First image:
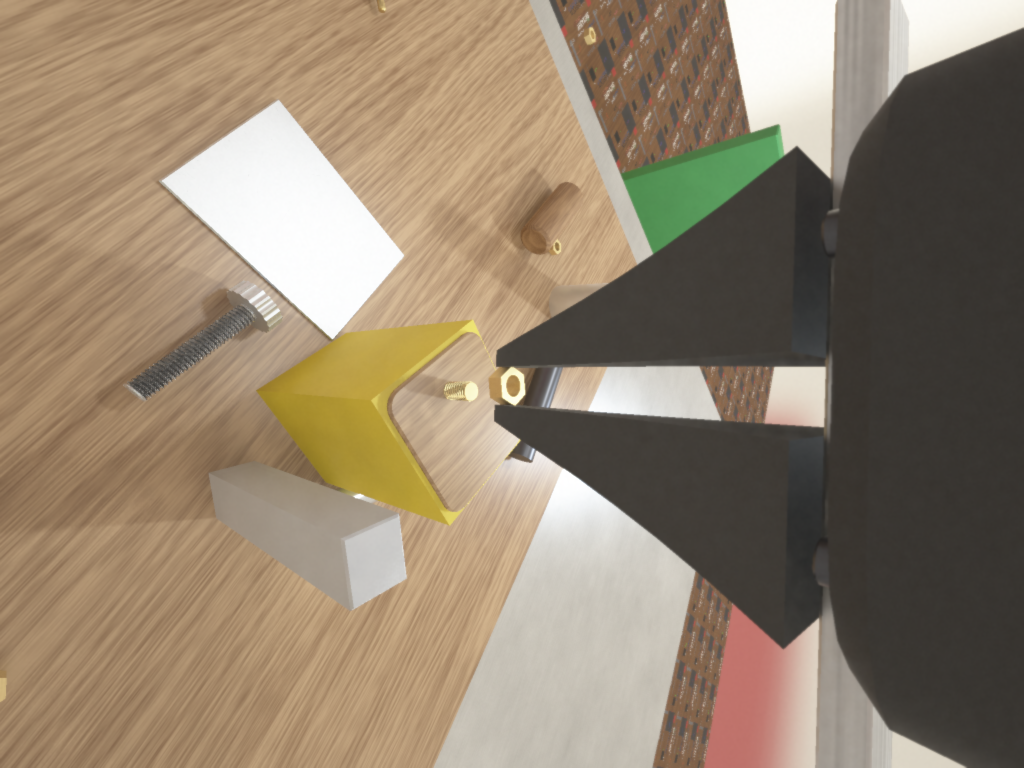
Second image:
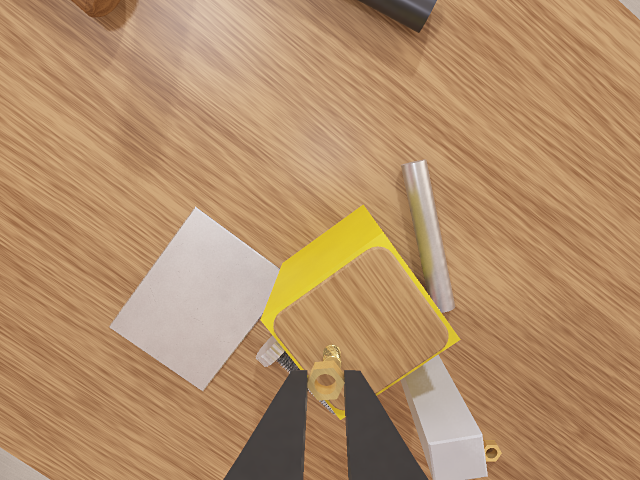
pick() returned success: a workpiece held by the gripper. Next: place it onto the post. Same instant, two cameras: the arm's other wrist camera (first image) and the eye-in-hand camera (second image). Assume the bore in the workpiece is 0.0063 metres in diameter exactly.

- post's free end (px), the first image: (471, 391)
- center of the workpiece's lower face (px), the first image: (500, 386)
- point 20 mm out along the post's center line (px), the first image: (522, 394)
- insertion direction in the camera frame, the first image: [-0.76, -0.02, 0.65]
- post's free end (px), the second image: (332, 364)
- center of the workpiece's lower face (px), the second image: (326, 376)
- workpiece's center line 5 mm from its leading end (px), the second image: (325, 384)
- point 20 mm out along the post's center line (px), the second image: (333, 396)
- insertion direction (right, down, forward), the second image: [0.00, -0.18, 0.98]
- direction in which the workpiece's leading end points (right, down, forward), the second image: [0.05, -0.18, 0.98]
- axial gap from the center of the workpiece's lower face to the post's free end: 10.3 mm
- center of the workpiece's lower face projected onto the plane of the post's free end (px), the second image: (326, 361)
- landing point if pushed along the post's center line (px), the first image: (474, 385)

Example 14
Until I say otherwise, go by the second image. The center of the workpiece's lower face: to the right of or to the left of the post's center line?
left

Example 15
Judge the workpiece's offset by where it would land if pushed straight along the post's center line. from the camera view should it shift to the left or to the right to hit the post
to the right

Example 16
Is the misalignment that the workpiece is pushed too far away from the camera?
No

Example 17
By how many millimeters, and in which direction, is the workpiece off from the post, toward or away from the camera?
1.3 mm toward the camera

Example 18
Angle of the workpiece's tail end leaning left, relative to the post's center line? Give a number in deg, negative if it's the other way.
3

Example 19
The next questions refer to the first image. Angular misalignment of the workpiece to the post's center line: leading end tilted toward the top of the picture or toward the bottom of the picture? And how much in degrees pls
down, 3°

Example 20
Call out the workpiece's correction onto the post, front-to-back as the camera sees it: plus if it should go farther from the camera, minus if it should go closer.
-1.3 mm
